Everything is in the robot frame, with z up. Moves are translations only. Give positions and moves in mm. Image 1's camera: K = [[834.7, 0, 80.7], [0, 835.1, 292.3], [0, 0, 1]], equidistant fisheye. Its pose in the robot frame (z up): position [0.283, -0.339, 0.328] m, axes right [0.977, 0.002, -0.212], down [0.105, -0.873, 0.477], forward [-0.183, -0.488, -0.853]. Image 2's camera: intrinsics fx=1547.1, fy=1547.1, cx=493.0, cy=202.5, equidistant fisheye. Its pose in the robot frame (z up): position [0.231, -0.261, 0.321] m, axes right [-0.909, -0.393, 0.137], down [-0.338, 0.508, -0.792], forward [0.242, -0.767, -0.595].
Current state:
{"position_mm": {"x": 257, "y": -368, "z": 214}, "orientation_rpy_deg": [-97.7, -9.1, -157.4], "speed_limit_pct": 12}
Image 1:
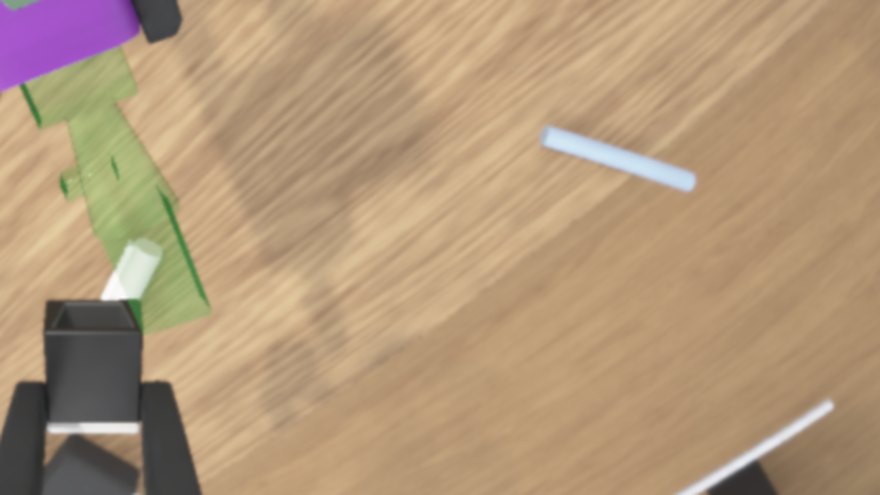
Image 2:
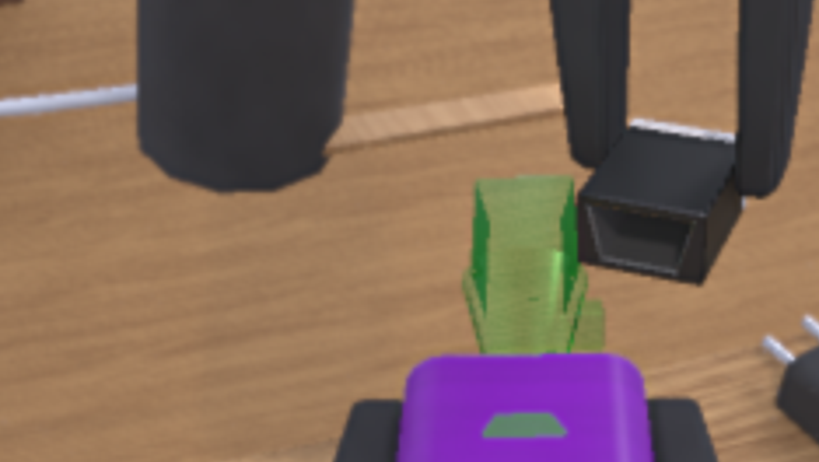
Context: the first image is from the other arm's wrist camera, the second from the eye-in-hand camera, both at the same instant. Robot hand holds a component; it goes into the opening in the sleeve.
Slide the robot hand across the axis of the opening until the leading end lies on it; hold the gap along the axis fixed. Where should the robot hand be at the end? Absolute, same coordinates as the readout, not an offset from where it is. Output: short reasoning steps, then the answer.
Now at {"x": 257, "y": -368, "z": 214}
Move by {"x": -15, "y": 0, "z": -2}
x: 257 - 15 = 242
y: -368 + 0 = -368
z: 214 - 2 = 212
Answer: {"x": 242, "y": -368, "z": 212}

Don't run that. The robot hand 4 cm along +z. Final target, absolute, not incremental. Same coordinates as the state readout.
{"x": 257, "y": -368, "z": 254}
